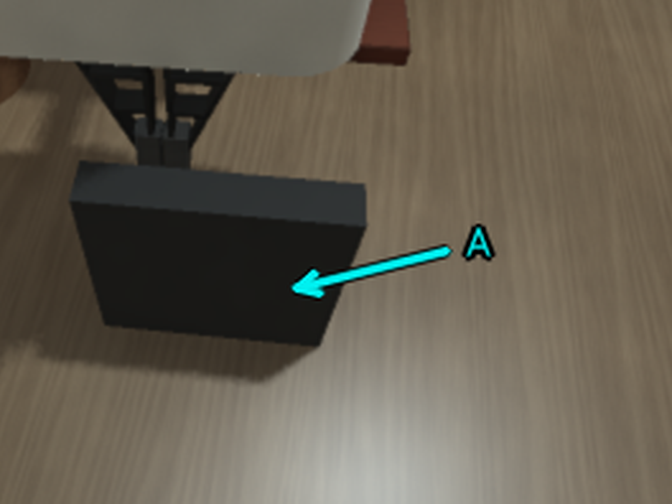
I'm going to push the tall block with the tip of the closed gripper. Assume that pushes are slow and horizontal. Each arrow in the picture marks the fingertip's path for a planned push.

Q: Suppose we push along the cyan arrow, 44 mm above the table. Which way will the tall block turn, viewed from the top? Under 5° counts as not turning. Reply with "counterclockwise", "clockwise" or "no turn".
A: clockwise
